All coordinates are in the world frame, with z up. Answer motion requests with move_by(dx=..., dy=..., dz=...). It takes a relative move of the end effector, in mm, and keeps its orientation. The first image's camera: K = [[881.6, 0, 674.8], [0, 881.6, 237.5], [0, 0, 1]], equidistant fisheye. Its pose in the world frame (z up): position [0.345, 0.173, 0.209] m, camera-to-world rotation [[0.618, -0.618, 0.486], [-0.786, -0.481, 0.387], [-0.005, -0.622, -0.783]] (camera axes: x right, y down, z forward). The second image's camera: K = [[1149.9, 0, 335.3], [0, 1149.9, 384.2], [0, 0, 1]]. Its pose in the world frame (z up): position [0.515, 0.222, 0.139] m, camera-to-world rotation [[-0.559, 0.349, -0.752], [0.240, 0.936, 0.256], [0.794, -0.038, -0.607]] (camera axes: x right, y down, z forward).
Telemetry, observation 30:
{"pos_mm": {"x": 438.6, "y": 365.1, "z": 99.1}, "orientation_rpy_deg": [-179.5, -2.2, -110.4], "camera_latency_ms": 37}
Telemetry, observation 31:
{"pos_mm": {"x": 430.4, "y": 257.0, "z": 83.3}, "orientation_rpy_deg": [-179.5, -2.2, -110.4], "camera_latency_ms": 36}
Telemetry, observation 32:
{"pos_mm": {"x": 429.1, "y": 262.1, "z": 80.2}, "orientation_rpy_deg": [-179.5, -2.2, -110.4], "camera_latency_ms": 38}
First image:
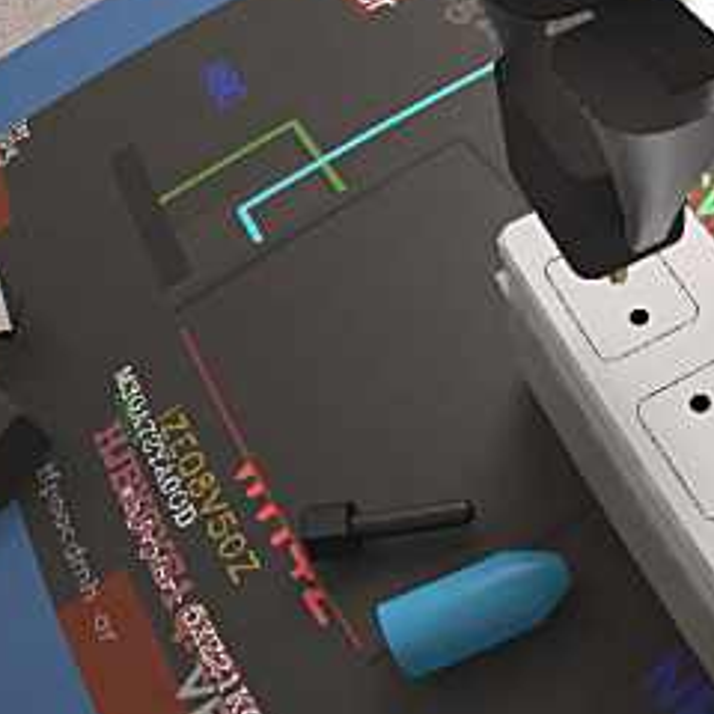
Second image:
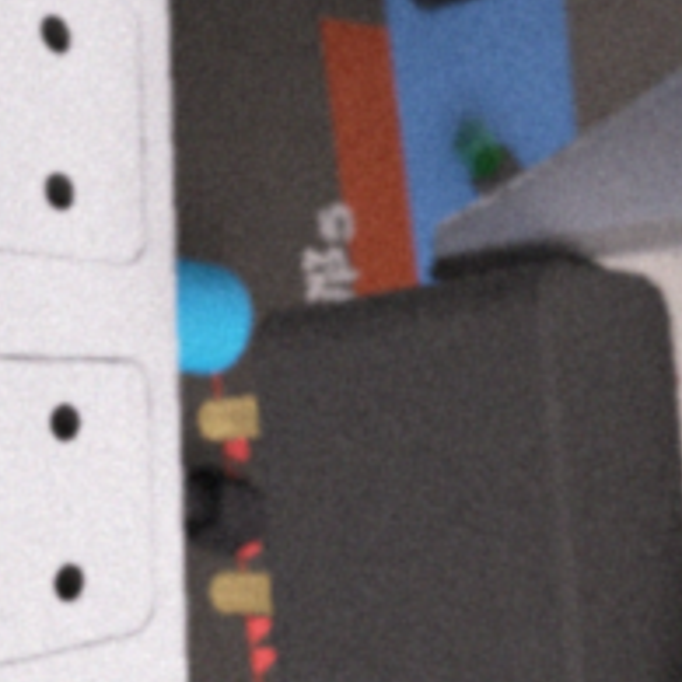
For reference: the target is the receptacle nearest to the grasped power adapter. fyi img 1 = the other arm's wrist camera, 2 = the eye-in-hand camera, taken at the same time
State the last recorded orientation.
[-179.5, -2.2, -110.4]
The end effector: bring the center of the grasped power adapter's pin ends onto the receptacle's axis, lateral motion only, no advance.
move_by(dx=4.2, dy=-1.8, dz=0.0)
